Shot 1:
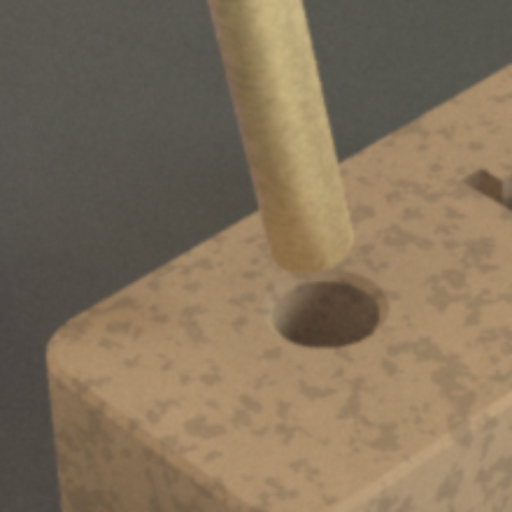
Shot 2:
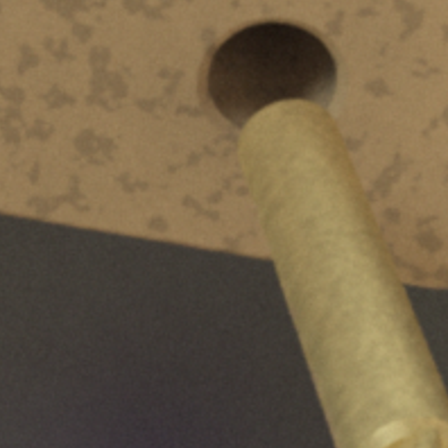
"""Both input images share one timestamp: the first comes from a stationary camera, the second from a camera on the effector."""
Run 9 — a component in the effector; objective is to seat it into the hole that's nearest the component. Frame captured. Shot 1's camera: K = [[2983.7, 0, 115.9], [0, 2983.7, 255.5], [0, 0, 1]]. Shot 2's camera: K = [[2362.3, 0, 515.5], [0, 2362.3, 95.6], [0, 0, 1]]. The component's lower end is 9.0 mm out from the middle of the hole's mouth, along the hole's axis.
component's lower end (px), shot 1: (313, 249)
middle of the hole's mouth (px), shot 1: (325, 308)
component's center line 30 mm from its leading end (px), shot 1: (266, 52)
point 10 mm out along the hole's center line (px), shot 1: (323, 239)
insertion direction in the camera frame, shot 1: [0.07, 0.79, 0.61]
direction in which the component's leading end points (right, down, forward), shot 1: [0.21, 0.70, 0.68]
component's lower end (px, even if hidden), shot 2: (286, 138)
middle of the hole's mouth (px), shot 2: (273, 84)
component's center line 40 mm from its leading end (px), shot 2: (387, 409)
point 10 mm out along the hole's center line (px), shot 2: (275, 136)
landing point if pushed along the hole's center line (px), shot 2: (283, 91)
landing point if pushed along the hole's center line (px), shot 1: (315, 310)

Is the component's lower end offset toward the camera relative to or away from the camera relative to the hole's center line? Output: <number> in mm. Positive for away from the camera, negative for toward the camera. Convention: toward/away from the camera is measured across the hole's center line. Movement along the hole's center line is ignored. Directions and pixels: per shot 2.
0.8

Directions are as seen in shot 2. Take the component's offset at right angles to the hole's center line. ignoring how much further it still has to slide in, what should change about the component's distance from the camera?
make it closer

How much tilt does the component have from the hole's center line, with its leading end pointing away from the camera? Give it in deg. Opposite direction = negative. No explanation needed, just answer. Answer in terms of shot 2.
-4

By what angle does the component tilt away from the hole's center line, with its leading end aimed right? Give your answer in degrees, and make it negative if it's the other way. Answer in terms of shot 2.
-10

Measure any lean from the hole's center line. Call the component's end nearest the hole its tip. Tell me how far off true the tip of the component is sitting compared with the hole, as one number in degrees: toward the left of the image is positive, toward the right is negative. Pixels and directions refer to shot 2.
10°

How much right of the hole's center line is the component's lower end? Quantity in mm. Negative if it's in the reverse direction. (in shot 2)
1.0

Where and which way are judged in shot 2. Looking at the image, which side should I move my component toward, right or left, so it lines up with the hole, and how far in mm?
Left, 1.0 mm

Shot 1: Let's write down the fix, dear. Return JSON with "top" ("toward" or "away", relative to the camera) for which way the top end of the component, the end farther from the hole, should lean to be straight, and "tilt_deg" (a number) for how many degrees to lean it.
{"top": "away", "tilt_deg": 6}
